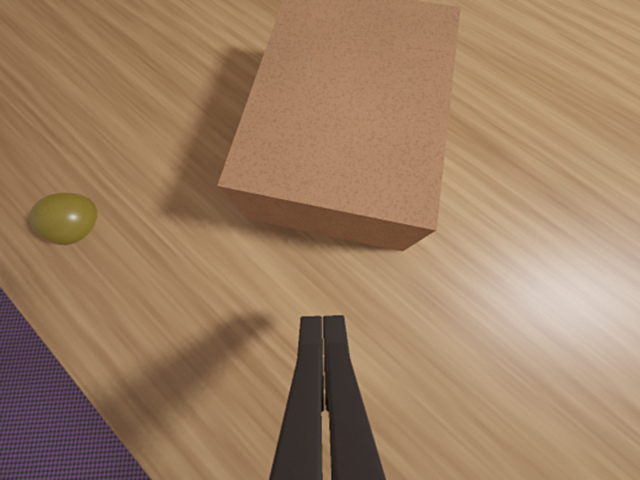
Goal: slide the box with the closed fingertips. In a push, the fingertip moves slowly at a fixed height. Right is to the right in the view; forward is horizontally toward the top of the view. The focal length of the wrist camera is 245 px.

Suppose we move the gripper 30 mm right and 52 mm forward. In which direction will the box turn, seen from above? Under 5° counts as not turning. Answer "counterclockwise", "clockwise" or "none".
counterclockwise
